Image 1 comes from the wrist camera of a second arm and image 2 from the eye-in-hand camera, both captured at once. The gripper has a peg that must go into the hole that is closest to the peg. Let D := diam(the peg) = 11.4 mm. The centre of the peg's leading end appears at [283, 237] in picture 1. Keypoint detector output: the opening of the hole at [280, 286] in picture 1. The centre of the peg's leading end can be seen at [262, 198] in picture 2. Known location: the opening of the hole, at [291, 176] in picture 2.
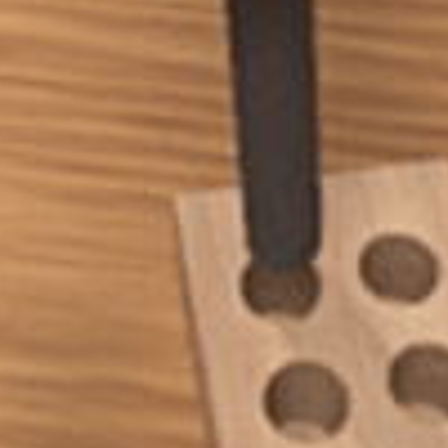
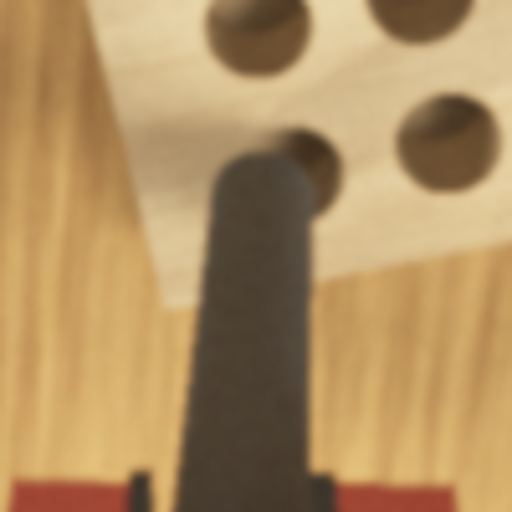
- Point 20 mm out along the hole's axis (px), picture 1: [284, 208]
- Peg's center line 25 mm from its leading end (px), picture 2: [254, 306]
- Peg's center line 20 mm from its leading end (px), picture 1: [278, 151]
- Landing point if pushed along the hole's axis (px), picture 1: [282, 265]
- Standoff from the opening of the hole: 7 mm
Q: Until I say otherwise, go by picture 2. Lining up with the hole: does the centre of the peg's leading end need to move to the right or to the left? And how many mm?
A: 3 mm right
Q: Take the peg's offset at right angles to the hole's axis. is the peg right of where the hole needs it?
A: no
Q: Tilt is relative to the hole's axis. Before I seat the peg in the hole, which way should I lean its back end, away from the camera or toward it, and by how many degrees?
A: Toward the camera, by 4 degrees.
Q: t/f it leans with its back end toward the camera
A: false
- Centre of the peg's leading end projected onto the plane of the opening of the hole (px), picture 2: [261, 174]
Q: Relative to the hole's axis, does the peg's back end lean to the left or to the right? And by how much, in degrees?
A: 3 degrees left
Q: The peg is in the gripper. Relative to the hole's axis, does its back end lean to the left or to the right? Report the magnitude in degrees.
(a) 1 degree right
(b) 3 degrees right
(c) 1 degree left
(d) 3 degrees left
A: d
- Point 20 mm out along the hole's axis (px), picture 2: [296, 244]
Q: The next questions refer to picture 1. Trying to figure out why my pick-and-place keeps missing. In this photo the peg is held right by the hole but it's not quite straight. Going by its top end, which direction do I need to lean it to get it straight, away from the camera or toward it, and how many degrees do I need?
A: Toward the camera, 2°
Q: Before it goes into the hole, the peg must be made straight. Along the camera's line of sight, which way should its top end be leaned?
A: Toward the camera
